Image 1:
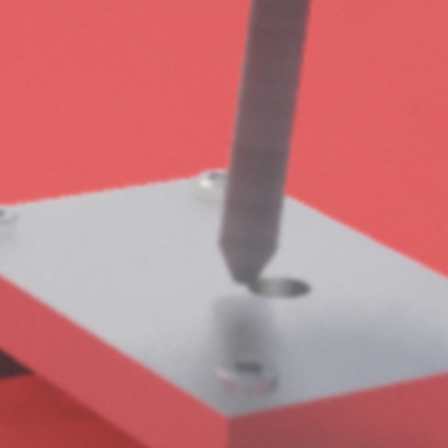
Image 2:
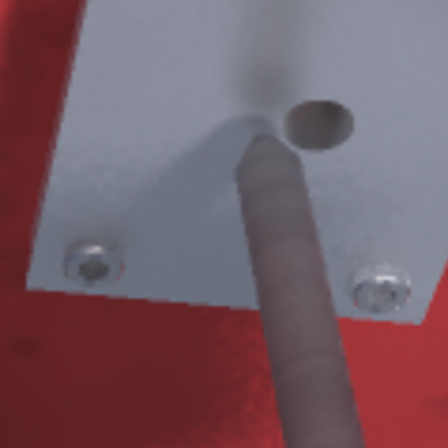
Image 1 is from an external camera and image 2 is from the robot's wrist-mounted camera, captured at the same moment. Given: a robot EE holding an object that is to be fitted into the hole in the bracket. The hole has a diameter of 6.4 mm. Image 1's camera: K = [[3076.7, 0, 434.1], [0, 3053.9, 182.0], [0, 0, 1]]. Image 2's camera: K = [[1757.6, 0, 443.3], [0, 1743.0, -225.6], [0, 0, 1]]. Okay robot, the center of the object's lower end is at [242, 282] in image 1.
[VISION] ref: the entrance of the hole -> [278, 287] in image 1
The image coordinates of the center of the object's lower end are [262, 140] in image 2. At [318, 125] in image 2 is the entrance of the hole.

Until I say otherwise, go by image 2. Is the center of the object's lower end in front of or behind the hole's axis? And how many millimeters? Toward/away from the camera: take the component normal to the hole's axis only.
0.2 mm in front

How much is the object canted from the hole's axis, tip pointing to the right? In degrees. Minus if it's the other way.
-8

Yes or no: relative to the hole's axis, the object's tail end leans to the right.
yes

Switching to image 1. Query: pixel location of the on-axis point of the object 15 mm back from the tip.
[263, 128]

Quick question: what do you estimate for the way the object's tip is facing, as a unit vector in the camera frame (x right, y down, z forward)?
[-0.14, 0.97, 0.20]

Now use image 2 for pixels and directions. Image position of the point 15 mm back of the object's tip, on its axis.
[290, 277]

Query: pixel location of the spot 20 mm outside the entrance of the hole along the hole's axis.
[328, 313]

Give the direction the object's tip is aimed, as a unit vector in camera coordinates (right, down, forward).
[-0.23, -0.56, 0.79]

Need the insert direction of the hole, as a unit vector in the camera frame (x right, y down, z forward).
[-0.10, -0.58, 0.81]

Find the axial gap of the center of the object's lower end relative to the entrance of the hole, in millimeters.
1.6

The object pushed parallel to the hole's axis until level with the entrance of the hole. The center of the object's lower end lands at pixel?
[262, 127]

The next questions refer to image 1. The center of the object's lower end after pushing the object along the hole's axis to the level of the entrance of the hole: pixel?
[242, 298]
